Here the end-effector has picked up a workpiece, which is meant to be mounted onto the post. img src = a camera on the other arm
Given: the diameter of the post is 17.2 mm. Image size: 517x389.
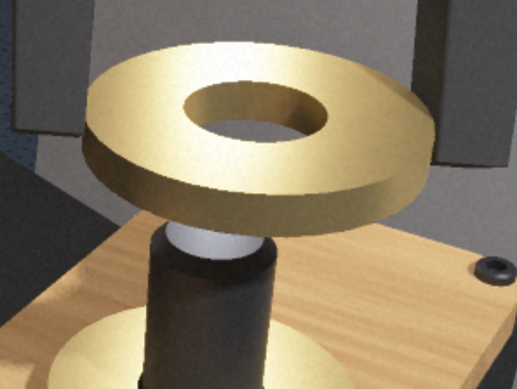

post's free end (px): (214, 233)
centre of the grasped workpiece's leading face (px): (250, 151)
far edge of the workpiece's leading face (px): (255, 81)
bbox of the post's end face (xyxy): [166, 209, 263, 259]
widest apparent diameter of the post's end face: 98 px
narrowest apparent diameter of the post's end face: 49 px
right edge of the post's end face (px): (263, 238)
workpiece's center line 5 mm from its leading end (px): (254, 117)
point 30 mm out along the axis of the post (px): (231, 29)
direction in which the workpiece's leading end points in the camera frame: [0.02, 0.88, 0.47]
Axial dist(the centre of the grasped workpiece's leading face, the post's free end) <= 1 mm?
no
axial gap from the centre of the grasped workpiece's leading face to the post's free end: 12.4 mm
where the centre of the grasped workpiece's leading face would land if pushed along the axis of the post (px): (243, 231)
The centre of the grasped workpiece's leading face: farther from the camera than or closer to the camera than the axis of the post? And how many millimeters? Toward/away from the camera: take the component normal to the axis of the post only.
farther, 1.2 mm
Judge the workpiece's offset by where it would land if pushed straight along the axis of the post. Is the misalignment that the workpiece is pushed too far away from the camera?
Yes
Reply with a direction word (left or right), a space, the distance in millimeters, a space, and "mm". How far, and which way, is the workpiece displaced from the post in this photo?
right 3.8 mm
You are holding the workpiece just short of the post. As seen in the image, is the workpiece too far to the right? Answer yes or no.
Yes
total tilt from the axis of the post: 0°
